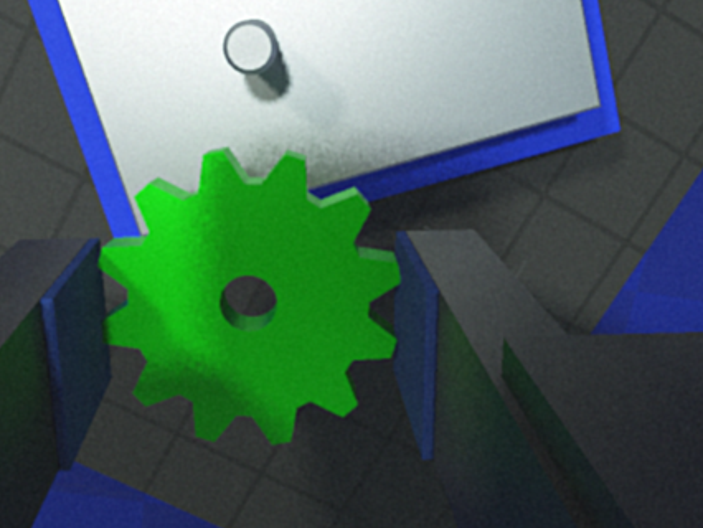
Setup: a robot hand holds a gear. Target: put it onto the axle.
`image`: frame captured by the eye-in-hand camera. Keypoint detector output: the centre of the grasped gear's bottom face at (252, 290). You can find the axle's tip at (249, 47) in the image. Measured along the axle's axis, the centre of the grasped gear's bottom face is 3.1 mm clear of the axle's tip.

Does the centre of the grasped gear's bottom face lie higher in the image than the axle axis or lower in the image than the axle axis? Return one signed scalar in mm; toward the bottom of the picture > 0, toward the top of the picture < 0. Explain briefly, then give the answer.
Leading end at (252, 290), axle at (249, 47)
Gap along the axis ≈ 3.1 mm
Pushed straight on, it lands at (252, 284)
Its miss has a component of 236.3 px toward the bottom of the picture
Scale that way ≈ 6.54 px/mm
Offset = 236.3 / 6.54 = 36.1 mm
Final answer: +36.1

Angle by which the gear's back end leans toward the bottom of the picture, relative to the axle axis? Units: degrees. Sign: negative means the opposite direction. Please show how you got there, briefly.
Leading end at (252, 290)
10 mm back along its center line: (247, 308)
If it were straight, that would be at (250, 312)
The difference has a component of 4.4 px toward the top of the picture
At about 6.63 px/mm, that's 4.4 / 6.63 = 0.7 mm
Its back end leans asin(0.7 / 10) = 4° that way, so its leading end points toward the bottom of the picture
Final answer: -4
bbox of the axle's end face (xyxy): [228, 25, 270, 69]
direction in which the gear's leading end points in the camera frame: [0.01, -0.21, 0.98]
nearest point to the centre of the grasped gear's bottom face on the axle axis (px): (248, 48)
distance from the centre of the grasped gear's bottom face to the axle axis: 36.1 mm
